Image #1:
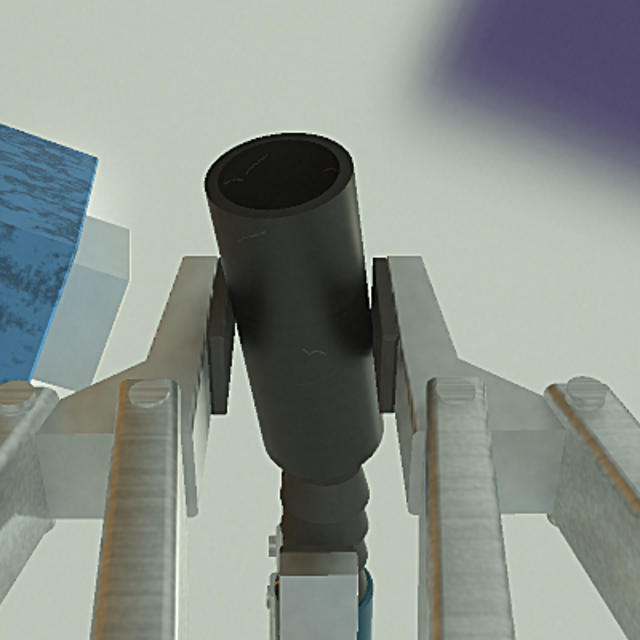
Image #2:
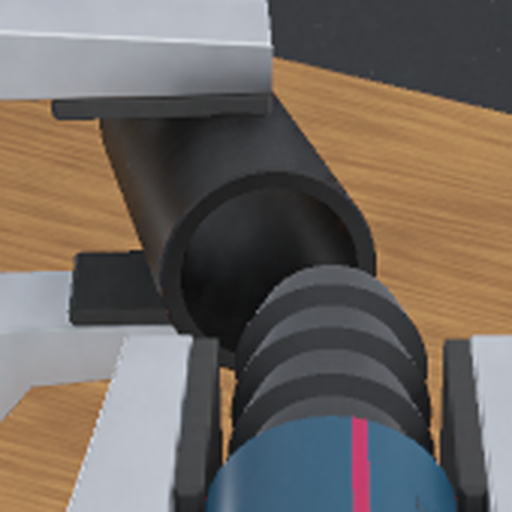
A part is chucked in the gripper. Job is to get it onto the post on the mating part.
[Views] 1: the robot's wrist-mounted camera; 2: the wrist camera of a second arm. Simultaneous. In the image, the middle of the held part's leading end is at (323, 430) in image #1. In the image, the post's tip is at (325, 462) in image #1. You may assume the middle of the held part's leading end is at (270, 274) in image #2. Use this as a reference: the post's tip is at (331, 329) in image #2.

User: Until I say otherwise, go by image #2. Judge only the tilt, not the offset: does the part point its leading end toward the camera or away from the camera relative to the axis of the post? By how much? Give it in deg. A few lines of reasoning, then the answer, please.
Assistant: Leading end at (270, 274)
50 mm back along its center line: (187, 121)
If it were straight, that would be at (282, 63)
The difference has a component of 55.4 px away from the camera
At about 8.29 px/mm, that's 55.4 / 8.29 = 6.7 mm
Its rear end leans asin(6.7 / 50) = 8° that way, so its leading end points toward the camera
Answer: Toward, 8 deg
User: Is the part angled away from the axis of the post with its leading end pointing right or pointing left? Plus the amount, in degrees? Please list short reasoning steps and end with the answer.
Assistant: Leading end at (270, 274)
50 mm back along its center line: (187, 121)
If it were straight, that would be at (282, 63)
The difference has a component of 94.4 px left
At about 8.9 px/mm, that's 94.4 / 8.9 = 10.6 mm
Its rear end leans asin(10.6 / 50) = 12° that way, so its leading end points right
Answer: Right, 12 deg
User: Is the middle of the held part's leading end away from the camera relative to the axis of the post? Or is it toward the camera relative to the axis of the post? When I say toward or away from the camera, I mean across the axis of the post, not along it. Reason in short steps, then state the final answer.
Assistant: Image #2: leading end at (270, 274), post at (331, 329)
Image #1: leading end at (323, 430), post at (325, 462)
Let g be the gap along the axis, d the offset away from image #2's camera, and s the offset to the right in image #2
s ≈ -5.4 mm
In image #2 it looks 4.9 mm out along the axis: 0.5 g - 0.87 d - 0.03 s = 4.9
In image #1 it looks 5.0 mm out along the axis: 0.79 g - 0.04 d + 0.61 s = 5.0
Solving: g = 10.5 mm, d = 0.6 mm
Answer: Away
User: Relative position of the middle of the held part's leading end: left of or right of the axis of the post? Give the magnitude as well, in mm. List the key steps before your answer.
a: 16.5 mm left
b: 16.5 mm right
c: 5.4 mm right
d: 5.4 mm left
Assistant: Leading end at (270, 274), post at (331, 329)
Gap along the axis ≈ 10.6 mm
Pushed straight on, it lands at (266, 334)
Its miss has a component of 64.4 px left
Scale that way ≈ 11.9 px/mm
Offset = 64.4 / 11.9 = 5.4 mm
Answer: d
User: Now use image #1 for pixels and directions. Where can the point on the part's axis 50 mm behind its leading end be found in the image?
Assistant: (279, 176)
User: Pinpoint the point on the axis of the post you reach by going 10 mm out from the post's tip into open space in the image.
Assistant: (325, 414)
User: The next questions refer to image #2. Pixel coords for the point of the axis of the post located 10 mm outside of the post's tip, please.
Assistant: (331, 273)
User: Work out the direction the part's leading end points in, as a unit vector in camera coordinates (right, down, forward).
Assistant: [0.22, 0.39, -0.90]
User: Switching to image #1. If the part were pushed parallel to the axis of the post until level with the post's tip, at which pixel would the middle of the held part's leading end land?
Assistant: (323, 483)
